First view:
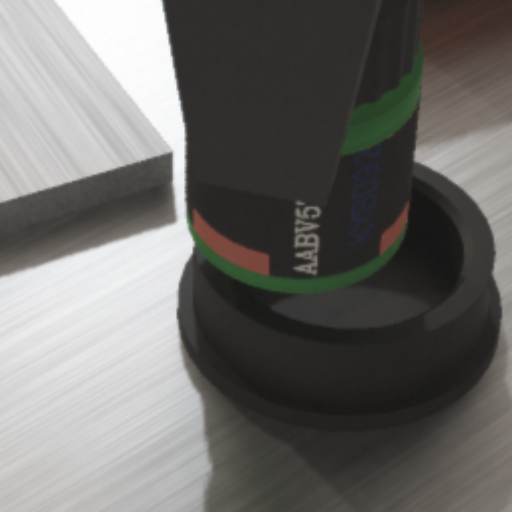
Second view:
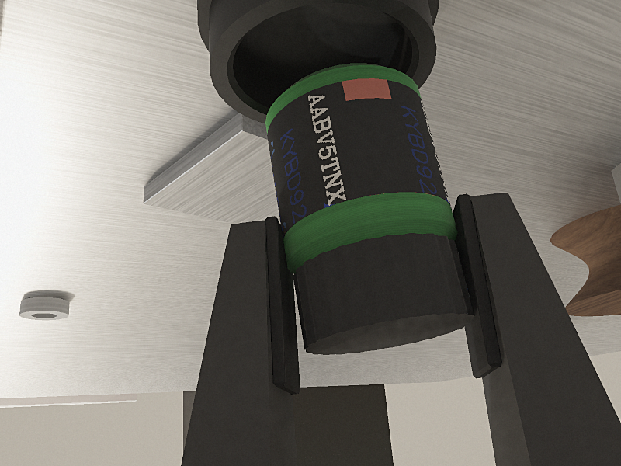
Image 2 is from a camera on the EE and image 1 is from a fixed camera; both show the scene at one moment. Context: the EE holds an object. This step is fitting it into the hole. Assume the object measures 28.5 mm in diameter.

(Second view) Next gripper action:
Swing the object's tail end 5° left, pivoting on its leading end. Move the object 2.5 mm left and 6.0 mm to the near side. Then slide it straight in.
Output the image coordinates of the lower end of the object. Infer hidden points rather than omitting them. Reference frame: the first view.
(296, 222)
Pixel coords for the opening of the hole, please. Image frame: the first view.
(344, 239)
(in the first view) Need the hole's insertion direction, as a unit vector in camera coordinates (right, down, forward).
[-0.05, 0.78, 0.62]
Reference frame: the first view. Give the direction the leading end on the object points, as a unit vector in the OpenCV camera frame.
[-0.04, 0.72, 0.69]
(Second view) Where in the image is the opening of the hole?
(323, 72)
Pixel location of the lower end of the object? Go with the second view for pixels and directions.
(340, 106)
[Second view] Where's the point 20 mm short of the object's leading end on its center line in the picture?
(361, 204)
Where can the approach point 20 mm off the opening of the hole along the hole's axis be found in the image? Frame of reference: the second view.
(333, 174)
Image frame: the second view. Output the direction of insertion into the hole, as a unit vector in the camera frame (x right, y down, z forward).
[-0.07, -0.94, 0.34]
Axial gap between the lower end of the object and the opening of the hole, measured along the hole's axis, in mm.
3.5 mm
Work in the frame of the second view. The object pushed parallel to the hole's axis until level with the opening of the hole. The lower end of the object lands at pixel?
(339, 90)
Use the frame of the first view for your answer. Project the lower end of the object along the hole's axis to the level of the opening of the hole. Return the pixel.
(295, 243)
